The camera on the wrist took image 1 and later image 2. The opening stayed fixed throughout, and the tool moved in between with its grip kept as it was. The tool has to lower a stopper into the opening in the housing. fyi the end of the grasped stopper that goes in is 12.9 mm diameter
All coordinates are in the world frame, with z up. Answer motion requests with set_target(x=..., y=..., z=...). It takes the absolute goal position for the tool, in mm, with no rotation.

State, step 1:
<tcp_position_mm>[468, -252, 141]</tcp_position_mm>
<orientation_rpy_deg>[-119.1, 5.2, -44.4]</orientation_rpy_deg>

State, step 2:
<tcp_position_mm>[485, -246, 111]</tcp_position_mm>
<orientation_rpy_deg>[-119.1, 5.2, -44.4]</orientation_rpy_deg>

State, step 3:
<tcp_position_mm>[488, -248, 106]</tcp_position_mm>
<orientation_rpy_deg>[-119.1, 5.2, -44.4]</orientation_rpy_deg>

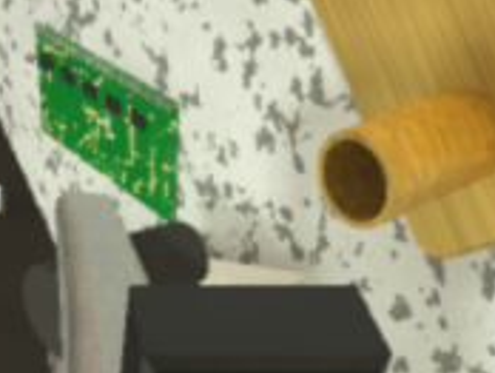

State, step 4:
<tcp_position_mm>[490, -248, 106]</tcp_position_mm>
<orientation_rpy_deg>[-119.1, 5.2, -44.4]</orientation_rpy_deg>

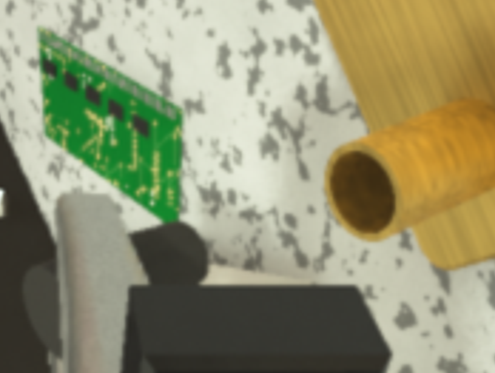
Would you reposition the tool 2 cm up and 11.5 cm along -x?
set_target(x=375, y=-248, z=126)

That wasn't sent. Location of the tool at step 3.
[488, -248, 106]

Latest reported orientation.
[-119.1, 5.2, -44.4]
